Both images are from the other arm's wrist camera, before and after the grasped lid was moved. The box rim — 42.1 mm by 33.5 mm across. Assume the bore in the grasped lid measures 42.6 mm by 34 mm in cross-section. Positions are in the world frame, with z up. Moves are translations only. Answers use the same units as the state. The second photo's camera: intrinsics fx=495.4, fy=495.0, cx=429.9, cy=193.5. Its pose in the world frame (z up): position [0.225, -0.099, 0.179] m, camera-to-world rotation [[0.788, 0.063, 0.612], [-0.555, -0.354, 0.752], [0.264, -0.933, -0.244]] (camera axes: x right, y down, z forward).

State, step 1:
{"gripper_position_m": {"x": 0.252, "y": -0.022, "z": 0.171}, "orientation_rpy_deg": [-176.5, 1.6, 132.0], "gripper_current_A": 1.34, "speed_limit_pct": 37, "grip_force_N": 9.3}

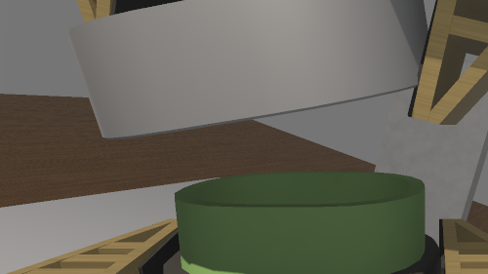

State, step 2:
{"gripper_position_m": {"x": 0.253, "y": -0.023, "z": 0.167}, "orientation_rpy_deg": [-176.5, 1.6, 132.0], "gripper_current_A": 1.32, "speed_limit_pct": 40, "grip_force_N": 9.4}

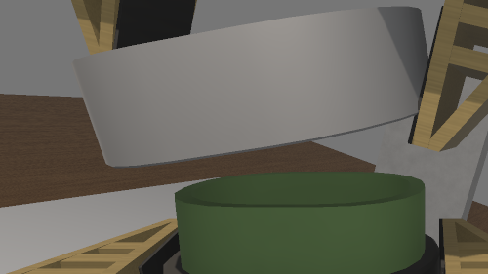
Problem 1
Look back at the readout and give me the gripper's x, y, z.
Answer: {"x": 0.253, "y": -0.023, "z": 0.167}

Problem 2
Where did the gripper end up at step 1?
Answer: {"x": 0.252, "y": -0.022, "z": 0.171}
